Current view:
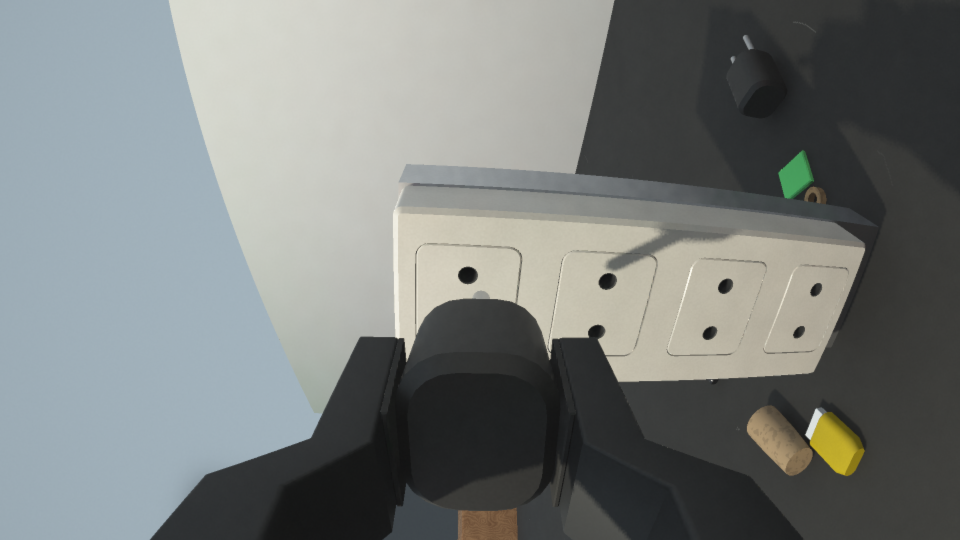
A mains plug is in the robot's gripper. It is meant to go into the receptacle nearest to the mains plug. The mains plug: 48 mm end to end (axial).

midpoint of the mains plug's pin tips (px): (480, 335)
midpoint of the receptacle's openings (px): (466, 302)
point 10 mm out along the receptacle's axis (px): (466, 320)
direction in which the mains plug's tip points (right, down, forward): [0.01, -0.25, 0.97]
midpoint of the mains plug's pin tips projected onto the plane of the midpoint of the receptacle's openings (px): (477, 280)
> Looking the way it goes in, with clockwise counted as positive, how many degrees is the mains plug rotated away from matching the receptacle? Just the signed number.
-3
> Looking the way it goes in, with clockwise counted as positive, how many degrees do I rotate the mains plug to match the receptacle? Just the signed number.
+3
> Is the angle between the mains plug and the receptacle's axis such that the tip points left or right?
right
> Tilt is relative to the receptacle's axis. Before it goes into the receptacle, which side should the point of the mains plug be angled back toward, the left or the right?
It should be angled back toward the left.
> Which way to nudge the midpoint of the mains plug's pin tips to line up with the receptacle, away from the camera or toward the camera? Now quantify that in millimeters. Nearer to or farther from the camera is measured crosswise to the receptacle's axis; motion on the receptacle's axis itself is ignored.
away, 8 mm
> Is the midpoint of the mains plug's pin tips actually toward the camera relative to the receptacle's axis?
yes
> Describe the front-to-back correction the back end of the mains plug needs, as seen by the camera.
Leaning away from the camera
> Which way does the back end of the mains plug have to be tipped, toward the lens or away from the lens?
Away from the lens
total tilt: 13°
